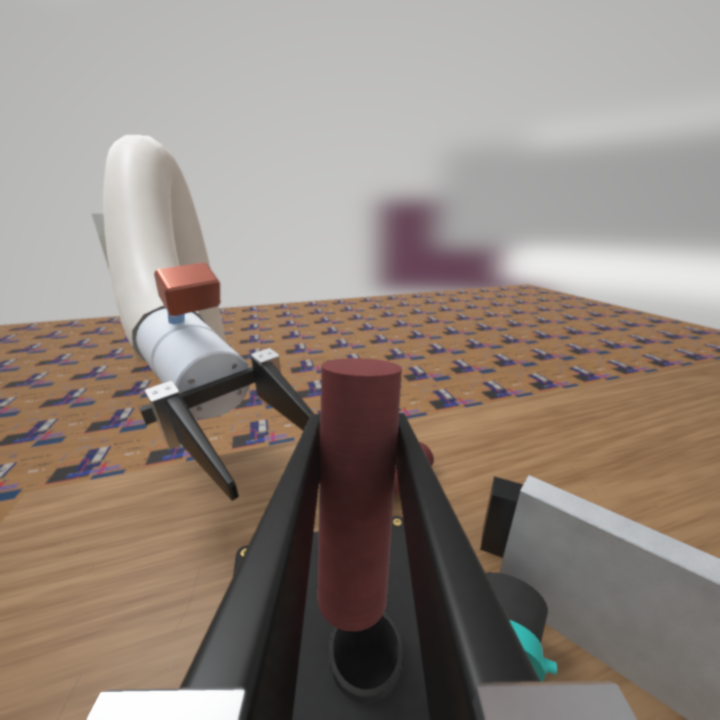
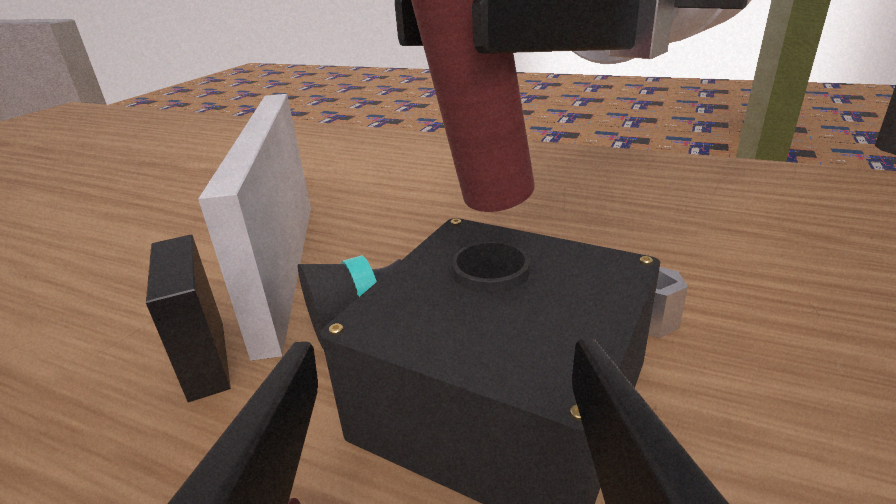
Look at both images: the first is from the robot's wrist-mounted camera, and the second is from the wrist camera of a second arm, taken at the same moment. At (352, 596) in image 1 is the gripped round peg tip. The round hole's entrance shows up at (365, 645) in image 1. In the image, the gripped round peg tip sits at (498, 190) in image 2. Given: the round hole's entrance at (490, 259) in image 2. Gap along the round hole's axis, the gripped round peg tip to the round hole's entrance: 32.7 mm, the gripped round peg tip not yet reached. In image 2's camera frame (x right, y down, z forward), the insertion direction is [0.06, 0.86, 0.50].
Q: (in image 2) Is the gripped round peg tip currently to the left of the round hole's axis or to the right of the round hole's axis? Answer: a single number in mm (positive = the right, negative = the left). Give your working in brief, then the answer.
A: Tip at (498, 190), round hole at (490, 259)
Gap along the axis ≈ 32.7 mm
Pushed straight in, it lands at (499, 264)
Its miss has a component of 8.7 px to the right
Scale that way ≈ 2.46 px/mm
Offset = 8.7 / 2.46 = 3.5 mm
Answer: 3.5
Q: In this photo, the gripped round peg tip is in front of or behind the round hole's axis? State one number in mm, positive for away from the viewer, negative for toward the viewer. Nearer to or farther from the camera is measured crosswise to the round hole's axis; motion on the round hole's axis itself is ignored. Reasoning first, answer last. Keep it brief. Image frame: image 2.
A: Image 2: tip at (498, 190), round hole at (490, 259)
Image 1: tip at (352, 596), round hole at (365, 645)
Let g be the gap along the axis, d the offset away from image 2's camera, and s the offset to the right in image 2
s ≈ 3.5 mm
In image 2 it looks 25.8 mm out along the axis: 0.85 g + 0.52 d = 25.8
In image 1 it looks 14.5 mm out along the axis: 0.42 g - 0.71 d - 0.57 s = 14.5
Solving: g = 32.7 mm, d = -3.9 mm
Answer: -3.9
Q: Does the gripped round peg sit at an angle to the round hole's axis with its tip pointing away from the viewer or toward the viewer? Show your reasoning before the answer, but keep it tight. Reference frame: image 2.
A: If it were straight, the gripped round peg would be seen about 66° from end-on
It's seen about 58° from end-on
Its back end leans 66 - 58 = 8° toward the viewer, so its tip points away from the viewer
Answer: Away
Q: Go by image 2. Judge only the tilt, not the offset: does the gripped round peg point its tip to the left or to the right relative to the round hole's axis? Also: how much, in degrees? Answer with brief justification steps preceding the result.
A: Tip at (498, 190)
50 mm back along its center line: (470, 58)
If it were straight, that would be at (496, 49)
The difference has a component of 26.2 px to the left
At about 3.13 px/mm, that's 26.2 / 3.13 = 8.4 mm
Its back end leans asin(8.4 / 50) = 10° that way, so its tip points to the right
Answer: 10° right
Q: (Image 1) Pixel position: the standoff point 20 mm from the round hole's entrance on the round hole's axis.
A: (365, 618)
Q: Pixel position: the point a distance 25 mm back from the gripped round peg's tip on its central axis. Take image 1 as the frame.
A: (354, 540)
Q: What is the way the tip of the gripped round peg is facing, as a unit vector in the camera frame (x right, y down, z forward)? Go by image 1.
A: [-0.04, 0.98, 0.20]
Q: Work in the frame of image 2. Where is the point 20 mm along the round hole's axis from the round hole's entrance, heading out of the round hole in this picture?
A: (489, 216)
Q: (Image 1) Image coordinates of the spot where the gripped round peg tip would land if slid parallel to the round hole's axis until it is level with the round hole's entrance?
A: (353, 642)
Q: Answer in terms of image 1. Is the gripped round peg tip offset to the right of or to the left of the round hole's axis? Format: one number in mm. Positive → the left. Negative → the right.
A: 5.3
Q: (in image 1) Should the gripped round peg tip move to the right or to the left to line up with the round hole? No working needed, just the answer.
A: Right
